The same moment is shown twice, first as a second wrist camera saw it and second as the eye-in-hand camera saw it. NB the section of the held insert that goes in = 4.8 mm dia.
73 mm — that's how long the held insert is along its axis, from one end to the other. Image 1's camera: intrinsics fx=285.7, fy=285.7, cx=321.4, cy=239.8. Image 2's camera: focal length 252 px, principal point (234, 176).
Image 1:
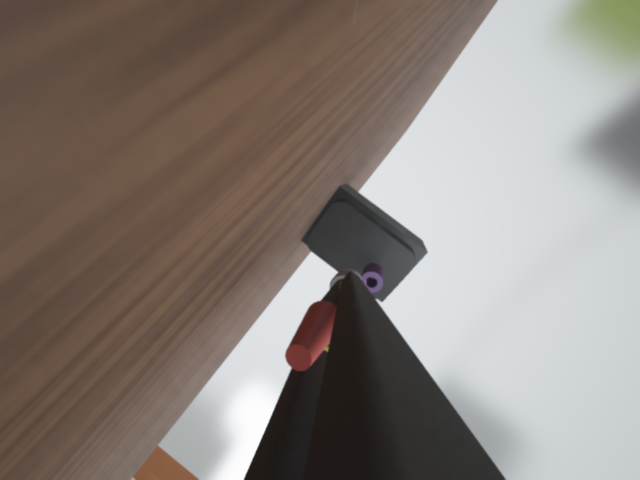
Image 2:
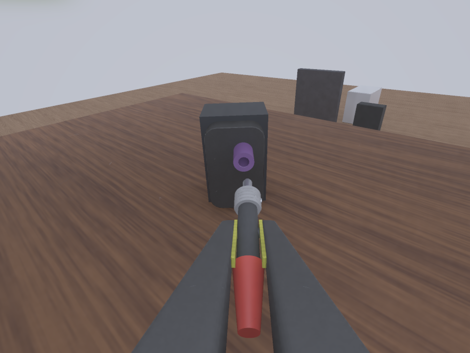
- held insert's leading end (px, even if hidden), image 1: (353, 274)
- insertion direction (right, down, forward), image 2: [0.00, -0.51, 0.86]
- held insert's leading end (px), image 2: (247, 180)
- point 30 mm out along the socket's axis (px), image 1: (366, 311)
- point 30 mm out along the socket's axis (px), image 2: (245, 195)
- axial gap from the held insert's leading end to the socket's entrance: 2.6 mm
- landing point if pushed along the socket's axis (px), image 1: (353, 273)
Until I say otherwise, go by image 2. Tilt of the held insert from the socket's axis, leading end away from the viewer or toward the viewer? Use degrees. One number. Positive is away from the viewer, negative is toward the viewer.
-5
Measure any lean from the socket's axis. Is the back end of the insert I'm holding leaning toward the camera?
No.
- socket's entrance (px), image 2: (243, 162)
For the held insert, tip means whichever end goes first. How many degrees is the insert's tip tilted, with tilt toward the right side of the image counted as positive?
2°
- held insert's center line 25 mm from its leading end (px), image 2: (247, 214)
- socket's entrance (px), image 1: (371, 282)
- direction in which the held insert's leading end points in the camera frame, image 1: [0.28, -0.15, 0.95]
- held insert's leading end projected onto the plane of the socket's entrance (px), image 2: (247, 178)
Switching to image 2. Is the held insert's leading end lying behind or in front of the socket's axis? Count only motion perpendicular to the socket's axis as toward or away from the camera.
behind
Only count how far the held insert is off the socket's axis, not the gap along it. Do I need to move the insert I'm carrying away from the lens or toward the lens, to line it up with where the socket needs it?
I need to move it toward the lens.
